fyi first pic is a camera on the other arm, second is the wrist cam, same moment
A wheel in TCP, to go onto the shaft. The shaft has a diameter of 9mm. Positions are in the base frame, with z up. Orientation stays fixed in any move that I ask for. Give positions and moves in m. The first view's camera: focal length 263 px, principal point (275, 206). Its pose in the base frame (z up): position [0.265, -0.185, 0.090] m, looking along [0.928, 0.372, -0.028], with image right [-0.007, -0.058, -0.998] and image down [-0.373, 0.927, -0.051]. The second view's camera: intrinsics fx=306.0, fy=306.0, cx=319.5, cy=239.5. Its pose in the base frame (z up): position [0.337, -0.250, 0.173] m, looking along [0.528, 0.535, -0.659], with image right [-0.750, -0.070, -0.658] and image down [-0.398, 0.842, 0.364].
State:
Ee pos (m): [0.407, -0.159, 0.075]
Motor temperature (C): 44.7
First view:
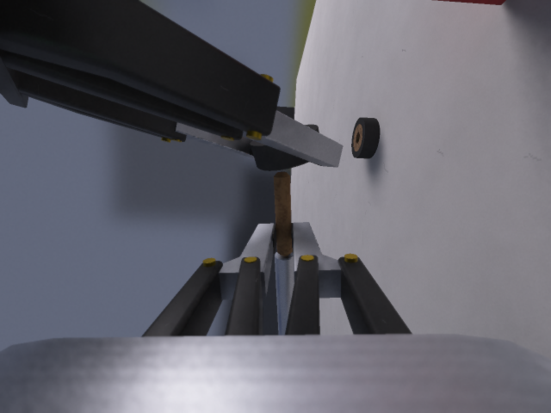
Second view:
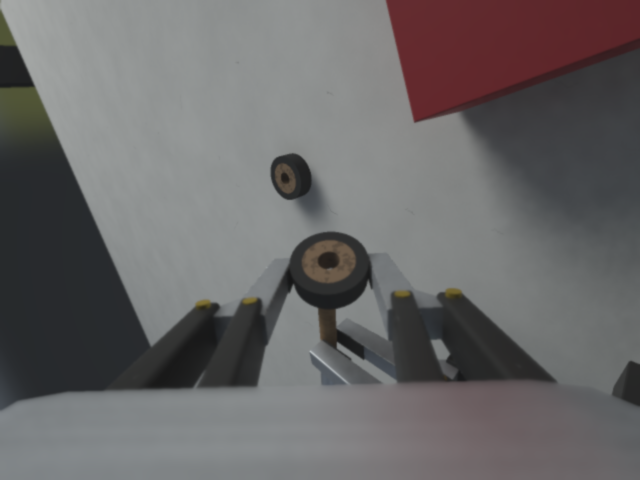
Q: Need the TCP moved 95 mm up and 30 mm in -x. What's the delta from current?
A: [-0.030, 0.000, 0.095]

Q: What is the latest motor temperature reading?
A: 44.7 C
